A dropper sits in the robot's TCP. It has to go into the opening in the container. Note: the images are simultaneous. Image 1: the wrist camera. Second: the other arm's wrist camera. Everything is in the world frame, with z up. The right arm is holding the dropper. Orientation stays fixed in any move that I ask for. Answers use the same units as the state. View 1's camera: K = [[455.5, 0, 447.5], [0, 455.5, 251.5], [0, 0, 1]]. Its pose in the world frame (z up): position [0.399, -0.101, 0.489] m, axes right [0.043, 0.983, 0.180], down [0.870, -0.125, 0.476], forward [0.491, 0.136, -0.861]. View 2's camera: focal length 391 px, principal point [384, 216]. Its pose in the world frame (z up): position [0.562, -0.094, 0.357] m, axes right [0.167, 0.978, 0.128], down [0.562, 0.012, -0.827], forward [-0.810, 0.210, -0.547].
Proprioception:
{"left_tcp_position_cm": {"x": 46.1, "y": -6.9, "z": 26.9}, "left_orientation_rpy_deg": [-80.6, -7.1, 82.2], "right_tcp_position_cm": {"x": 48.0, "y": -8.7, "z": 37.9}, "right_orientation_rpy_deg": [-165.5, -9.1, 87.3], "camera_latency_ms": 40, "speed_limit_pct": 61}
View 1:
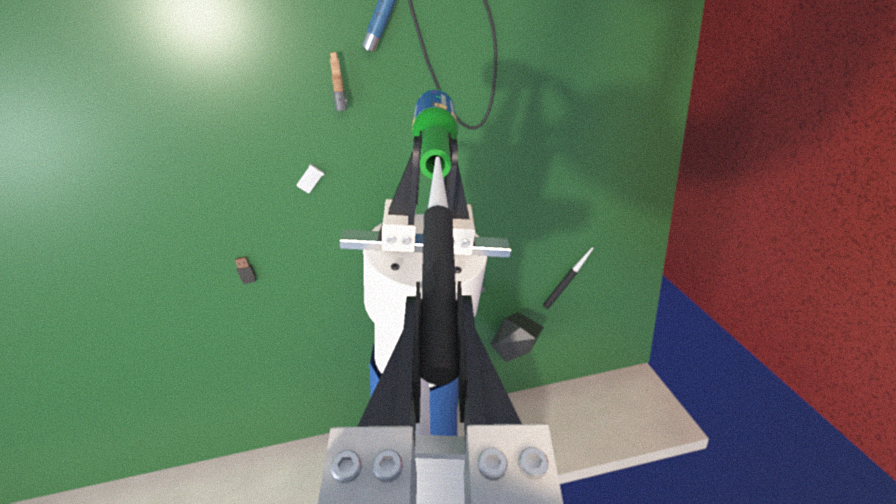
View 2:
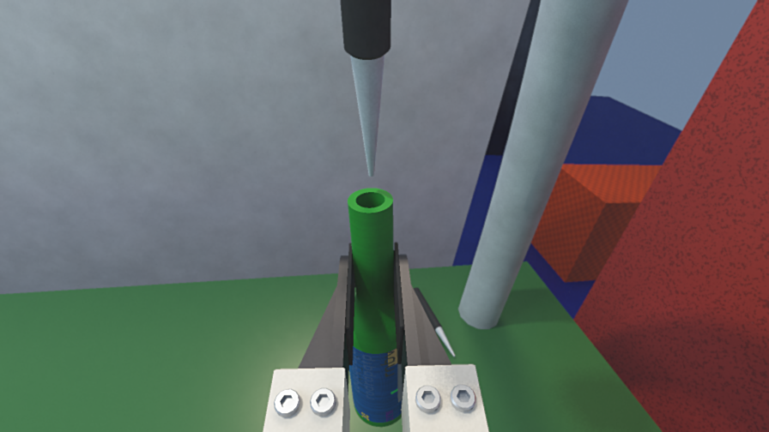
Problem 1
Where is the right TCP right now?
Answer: {"x": 48.0, "y": -8.7, "z": 37.9}
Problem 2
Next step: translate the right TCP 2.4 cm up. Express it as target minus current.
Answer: {"x": 0.0, "y": 0.0, "z": 2.4}
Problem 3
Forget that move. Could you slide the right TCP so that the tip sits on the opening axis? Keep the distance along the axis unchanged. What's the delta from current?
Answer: {"x": 0.5, "y": -0.1, "z": 0.0}
